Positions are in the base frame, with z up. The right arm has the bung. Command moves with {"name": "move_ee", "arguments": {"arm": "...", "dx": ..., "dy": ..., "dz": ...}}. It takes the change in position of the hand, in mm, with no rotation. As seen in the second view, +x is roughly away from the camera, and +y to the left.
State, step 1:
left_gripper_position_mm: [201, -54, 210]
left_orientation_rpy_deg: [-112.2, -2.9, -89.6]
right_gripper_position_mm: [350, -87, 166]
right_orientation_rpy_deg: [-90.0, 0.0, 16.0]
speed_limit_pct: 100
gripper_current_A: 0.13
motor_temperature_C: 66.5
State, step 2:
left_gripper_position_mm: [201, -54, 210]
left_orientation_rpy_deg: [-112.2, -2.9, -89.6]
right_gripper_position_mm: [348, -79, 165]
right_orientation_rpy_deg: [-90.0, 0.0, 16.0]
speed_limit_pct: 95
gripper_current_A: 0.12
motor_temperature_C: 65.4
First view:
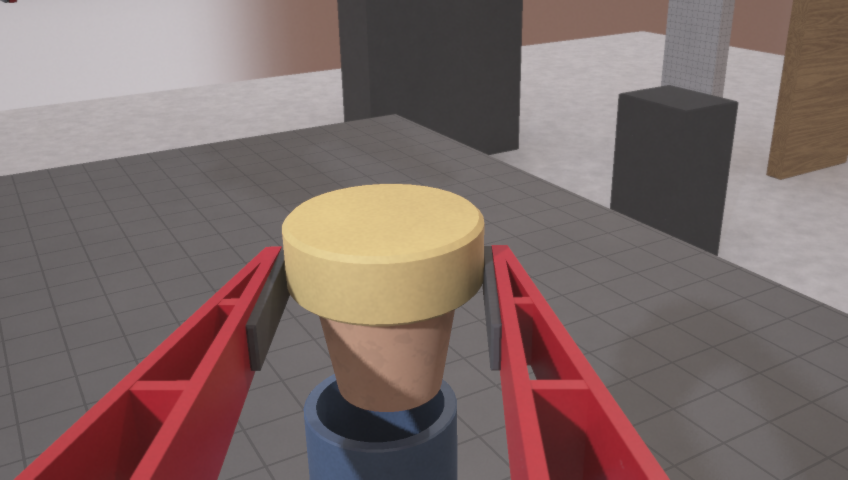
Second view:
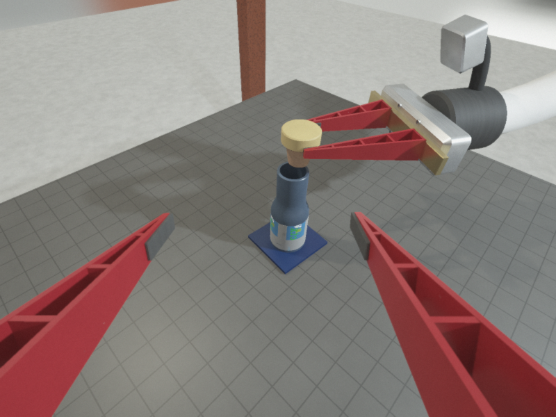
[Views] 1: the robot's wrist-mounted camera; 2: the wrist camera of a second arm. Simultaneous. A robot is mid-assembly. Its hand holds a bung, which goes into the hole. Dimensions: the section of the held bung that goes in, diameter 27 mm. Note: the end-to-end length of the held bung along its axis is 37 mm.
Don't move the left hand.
{"name": "move_ee", "arguments": {"arm": "left", "dx": 0, "dy": 0, "dz": 0}}
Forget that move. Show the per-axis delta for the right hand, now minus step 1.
[-2, 8, -1]
